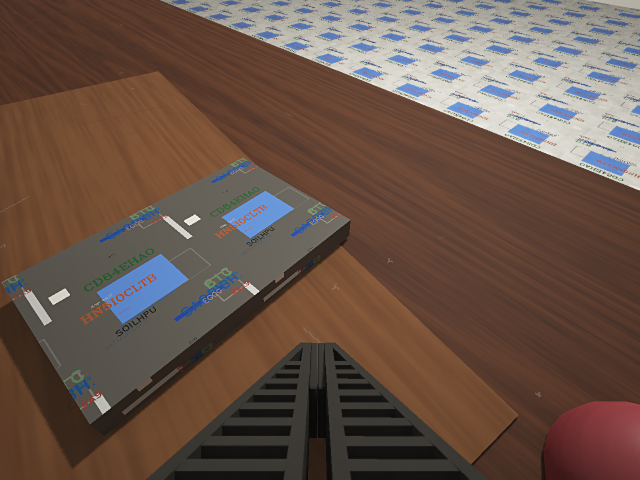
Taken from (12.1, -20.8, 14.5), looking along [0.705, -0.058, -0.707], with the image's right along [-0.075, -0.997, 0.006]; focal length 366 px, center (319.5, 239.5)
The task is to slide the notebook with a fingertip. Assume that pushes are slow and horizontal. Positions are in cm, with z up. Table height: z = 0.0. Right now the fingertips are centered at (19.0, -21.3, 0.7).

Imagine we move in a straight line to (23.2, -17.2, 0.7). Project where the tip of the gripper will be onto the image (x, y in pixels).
(226, 283)

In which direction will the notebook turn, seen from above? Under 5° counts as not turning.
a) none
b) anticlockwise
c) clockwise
a
